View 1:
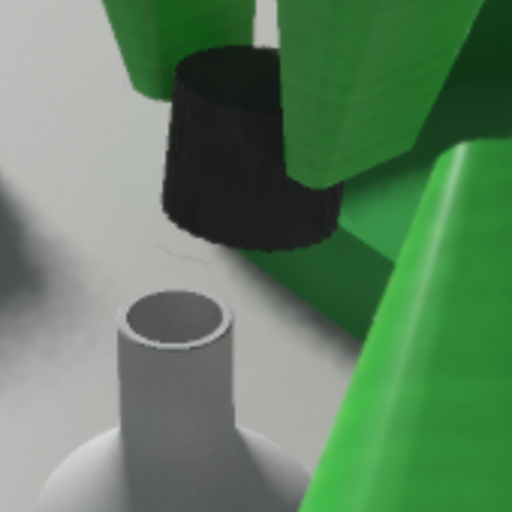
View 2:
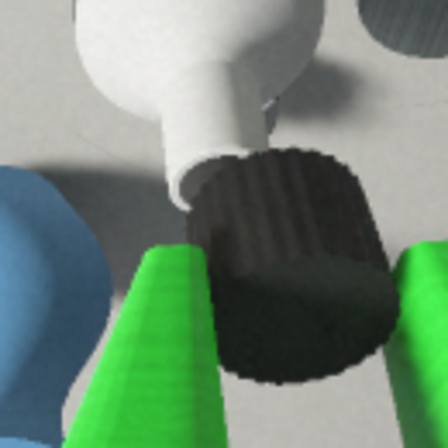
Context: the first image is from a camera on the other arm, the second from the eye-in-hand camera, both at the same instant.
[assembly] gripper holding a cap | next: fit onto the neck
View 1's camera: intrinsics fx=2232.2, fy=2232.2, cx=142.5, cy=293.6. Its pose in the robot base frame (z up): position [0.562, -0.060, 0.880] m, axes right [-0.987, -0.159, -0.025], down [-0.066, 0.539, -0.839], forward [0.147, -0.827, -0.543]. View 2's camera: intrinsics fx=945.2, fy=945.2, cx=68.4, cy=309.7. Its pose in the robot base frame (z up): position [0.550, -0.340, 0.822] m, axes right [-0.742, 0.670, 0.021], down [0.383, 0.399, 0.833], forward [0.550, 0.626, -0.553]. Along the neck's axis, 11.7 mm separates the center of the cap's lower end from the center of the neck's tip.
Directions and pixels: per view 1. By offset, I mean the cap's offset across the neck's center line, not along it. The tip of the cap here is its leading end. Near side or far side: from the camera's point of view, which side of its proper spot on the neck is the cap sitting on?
Far side
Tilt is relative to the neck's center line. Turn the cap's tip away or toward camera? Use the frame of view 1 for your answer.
away
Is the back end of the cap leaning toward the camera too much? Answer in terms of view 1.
No
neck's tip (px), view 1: (174, 316)
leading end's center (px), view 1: (249, 211)
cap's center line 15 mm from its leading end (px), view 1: (266, 82)
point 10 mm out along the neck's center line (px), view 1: (173, 238)
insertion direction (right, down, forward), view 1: [0.02, 0.84, 0.54]
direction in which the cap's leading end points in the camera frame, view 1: [-0.09, 0.88, 0.46]
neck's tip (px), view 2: (222, 185)
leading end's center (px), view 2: (274, 217)
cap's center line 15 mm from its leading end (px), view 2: (299, 321)
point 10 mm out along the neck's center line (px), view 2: (231, 250)
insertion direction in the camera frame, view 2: [-0.02, -0.83, 0.55]
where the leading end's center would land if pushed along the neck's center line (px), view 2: (259, 138)
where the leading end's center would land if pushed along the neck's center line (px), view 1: (249, 302)
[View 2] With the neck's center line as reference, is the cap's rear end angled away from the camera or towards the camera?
towards
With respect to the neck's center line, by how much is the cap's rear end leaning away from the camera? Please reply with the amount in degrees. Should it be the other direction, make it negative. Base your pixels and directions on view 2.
-8
